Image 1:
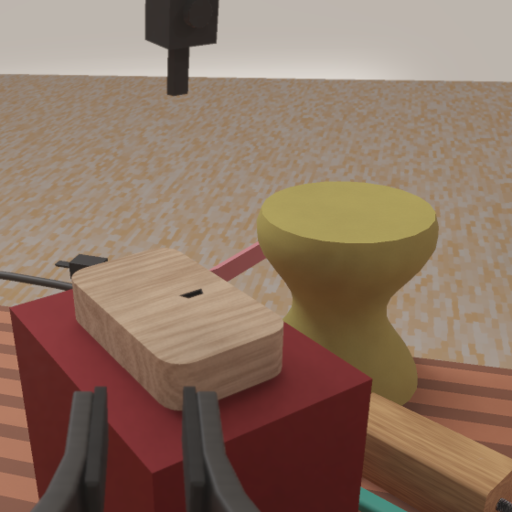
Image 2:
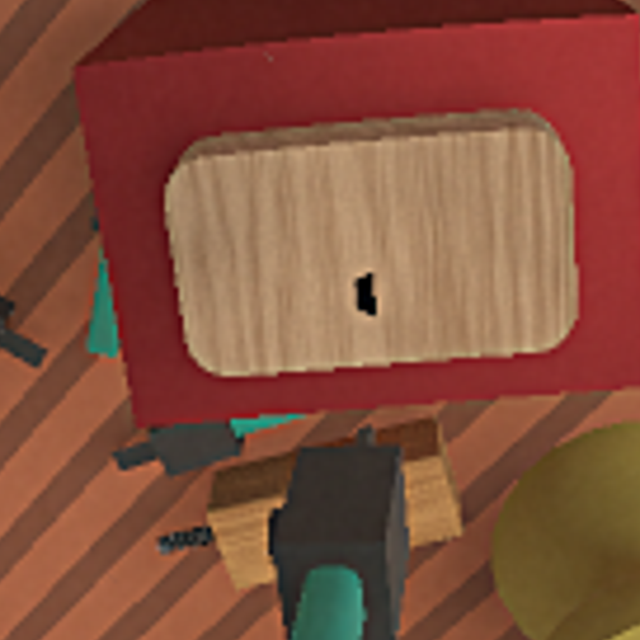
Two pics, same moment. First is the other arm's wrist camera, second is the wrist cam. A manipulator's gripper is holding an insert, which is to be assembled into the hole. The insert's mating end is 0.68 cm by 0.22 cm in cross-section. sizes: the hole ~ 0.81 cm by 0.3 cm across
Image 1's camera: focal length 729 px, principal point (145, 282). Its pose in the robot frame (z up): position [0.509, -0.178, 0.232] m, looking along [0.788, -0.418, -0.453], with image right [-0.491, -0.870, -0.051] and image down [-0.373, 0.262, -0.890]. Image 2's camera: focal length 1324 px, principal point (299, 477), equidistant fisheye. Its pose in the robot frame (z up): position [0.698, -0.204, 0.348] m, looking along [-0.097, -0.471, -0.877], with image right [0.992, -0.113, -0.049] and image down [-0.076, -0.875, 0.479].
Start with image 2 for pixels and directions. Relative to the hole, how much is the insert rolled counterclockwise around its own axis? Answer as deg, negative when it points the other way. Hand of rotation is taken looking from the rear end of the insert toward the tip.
0
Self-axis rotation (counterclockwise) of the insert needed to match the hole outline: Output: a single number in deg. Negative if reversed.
0
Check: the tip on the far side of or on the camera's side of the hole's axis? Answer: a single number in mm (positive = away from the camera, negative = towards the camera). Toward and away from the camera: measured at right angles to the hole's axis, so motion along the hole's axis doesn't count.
-2.8
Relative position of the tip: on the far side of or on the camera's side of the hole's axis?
camera's side
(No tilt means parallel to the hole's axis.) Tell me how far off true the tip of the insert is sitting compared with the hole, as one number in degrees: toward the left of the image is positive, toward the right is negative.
-5°
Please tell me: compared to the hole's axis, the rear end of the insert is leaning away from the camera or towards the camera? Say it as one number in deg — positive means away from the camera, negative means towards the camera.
+1
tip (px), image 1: (178, 94)
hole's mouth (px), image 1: (193, 294)
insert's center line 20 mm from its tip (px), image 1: (181, 21)
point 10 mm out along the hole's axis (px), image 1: (192, 266)
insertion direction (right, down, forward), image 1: [0.05, 0.89, 0.45]
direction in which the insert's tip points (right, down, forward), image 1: [-0.01, 0.85, 0.52]
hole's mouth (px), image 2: (365, 295)
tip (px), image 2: (367, 444)
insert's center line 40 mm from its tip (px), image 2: (332, 612)
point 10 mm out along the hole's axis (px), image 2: (364, 315)
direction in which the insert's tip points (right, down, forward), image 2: [0.14, -0.50, 0.86]
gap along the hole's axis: 65.4 mm
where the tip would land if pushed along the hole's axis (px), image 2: (368, 281)
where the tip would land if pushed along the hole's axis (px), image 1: (184, 295)
